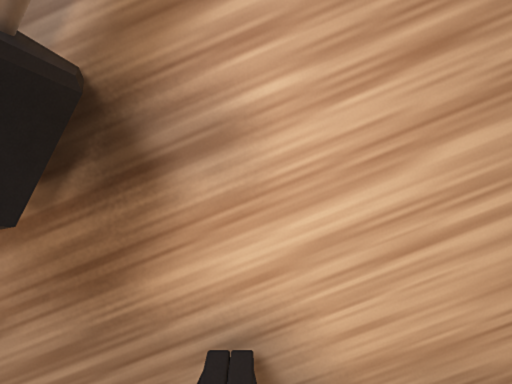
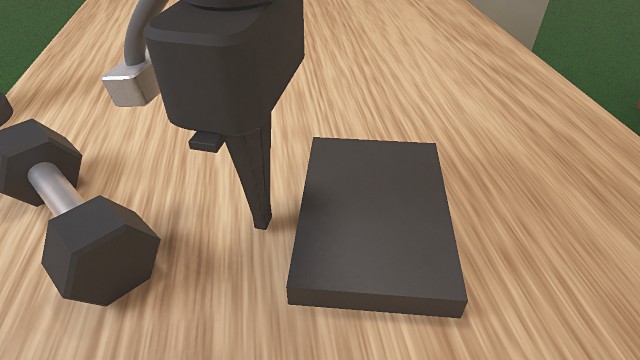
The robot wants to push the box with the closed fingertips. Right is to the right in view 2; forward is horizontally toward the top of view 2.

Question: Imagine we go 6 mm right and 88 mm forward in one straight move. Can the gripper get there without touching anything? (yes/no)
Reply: yes
